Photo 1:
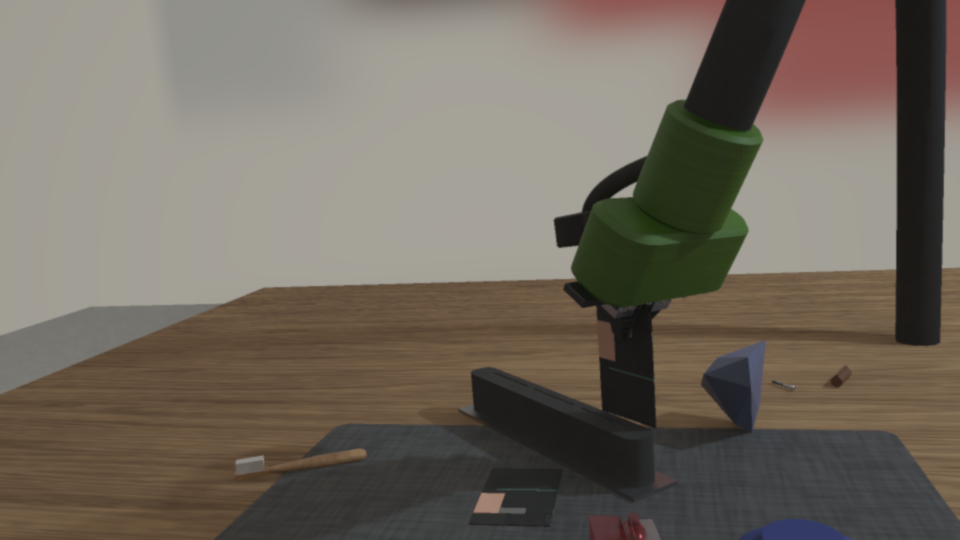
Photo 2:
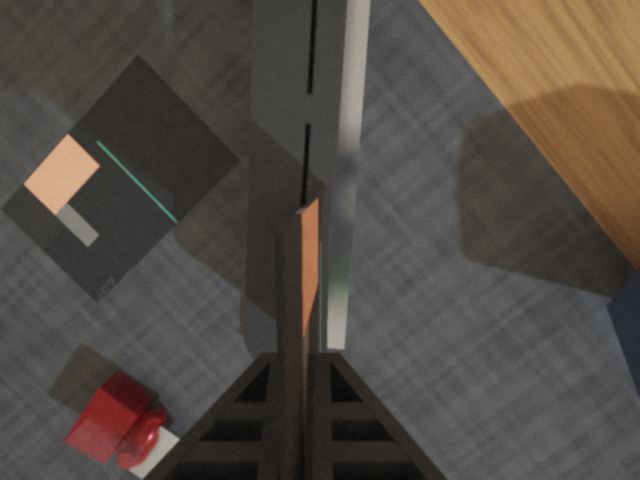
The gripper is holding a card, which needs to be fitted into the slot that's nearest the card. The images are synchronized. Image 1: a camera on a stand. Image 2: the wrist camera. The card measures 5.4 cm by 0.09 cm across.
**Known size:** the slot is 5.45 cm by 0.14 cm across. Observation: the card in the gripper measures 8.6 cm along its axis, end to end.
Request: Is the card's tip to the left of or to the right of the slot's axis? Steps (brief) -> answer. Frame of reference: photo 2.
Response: Tip at x=326, y=276, slot at x=302, y=217
Gap along the axis ≈ 0.8 mm
Pushed straight in, it lands at x=326, y=275
Its miss has a component of 23.8 px to the right
Scale that way ≈ 3.29 px/mm
Offset = 23.8 / 3.29 = 7.2 mm
Answer: Right

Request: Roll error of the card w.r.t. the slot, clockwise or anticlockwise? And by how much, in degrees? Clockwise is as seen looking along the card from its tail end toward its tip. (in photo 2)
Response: 3° anticlockwise

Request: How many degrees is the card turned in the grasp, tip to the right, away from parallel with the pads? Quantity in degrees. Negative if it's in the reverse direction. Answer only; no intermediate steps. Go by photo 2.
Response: 4

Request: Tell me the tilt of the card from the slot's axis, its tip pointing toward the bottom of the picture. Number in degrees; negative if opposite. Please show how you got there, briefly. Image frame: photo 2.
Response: Tip at x=326, y=276
50 mm back along its center line: x=312, y=345
If it were straight, that would be at x=313, y=344
The difference has a component of 0.1 px toward the bottom of the picture
At about 5.03 px/mm, that's 0.1 / 5.03 = 0.0 mm
Its tail end leans asin(0.0 / 50) = 0° that way
Answer: 0

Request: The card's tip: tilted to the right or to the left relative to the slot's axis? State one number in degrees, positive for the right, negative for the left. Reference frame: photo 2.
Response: 0

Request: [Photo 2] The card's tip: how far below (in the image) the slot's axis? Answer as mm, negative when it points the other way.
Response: 18.0

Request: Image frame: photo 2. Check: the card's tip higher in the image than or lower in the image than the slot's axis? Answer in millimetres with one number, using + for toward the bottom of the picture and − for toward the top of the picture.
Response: 18.0
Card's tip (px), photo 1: x=628, y=419
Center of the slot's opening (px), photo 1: x=603, y=416
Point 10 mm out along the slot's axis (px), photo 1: x=603, y=403
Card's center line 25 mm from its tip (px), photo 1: x=626, y=386
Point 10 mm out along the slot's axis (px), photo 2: x=298, y=221
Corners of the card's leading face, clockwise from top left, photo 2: x=325, y=191, x=328, y=191, x=327, y=355, x=324, y=355
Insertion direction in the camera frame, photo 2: [0.06, -0.17, 0.98]
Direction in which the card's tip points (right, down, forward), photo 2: [0.07, -0.17, 0.98]
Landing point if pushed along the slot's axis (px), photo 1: x=628, y=420
